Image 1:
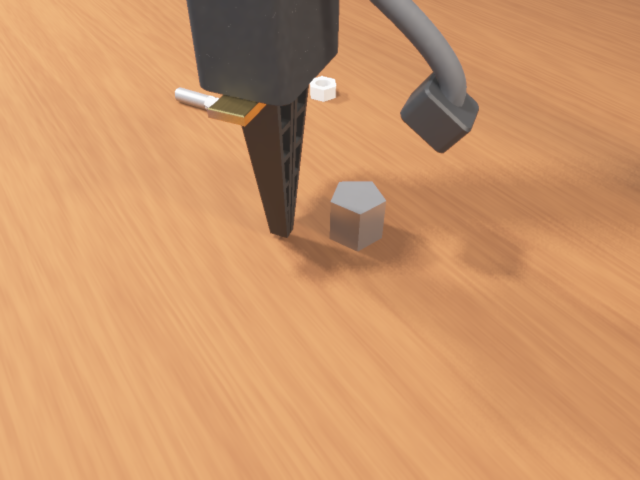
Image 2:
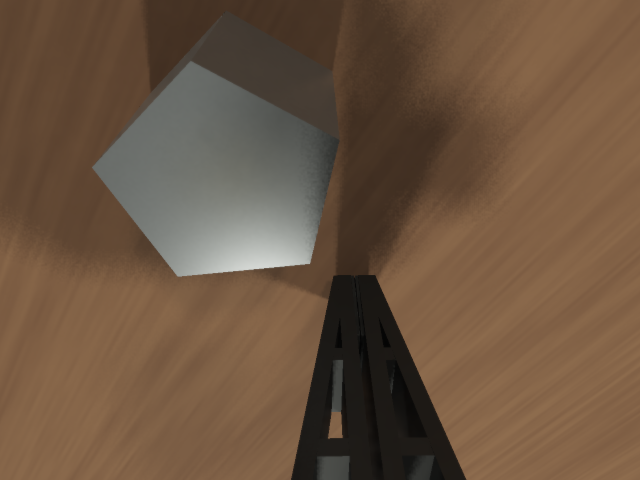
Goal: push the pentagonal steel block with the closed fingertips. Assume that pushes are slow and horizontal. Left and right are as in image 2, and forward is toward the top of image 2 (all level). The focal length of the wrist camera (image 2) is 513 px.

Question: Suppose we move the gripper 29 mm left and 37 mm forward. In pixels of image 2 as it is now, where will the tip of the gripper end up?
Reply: [231, 172]

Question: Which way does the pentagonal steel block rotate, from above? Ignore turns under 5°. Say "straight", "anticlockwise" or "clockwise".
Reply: clockwise

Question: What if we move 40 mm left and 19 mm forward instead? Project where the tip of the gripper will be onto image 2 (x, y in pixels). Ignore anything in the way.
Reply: [194, 238]

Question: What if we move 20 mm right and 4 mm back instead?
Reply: [425, 305]
